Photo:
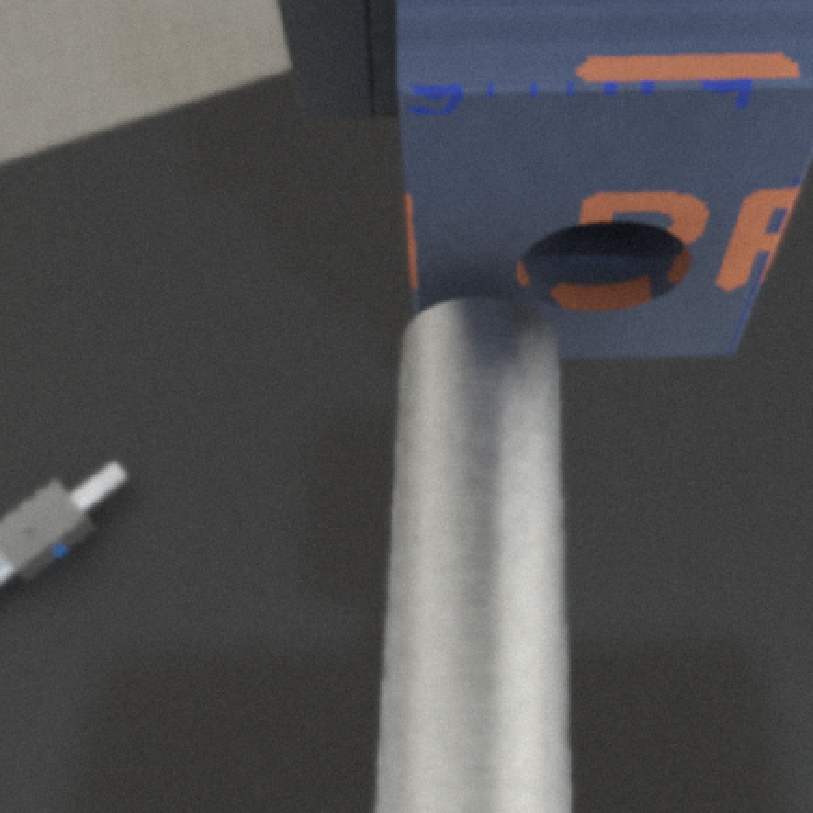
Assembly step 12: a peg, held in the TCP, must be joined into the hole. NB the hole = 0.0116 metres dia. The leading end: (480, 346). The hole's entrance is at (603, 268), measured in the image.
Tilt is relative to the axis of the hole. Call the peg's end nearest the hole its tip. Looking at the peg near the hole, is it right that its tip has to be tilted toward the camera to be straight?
Yes
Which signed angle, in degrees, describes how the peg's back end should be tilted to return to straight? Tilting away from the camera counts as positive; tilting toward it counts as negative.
+9°
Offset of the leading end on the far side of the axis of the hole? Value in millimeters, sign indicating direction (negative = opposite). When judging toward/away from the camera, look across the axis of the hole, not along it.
4
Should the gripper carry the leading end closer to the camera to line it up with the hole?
Yes
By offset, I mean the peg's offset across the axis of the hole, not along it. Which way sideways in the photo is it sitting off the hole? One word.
left
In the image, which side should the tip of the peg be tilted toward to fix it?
Left
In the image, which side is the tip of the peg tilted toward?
Right
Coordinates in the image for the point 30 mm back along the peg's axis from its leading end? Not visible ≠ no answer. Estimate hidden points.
(473, 779)
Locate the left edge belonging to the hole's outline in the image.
(517, 273)
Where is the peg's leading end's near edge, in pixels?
(474, 297)
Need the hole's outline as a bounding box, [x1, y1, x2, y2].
[517, 220, 691, 310]
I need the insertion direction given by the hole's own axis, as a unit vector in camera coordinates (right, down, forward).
[-0.02, -0.89, 0.45]
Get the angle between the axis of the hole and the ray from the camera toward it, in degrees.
59 degrees
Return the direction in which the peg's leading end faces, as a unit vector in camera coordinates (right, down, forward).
[0.02, -0.81, 0.58]
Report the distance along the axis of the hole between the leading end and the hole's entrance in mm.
3 mm
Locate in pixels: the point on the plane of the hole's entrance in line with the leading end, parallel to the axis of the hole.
(478, 307)
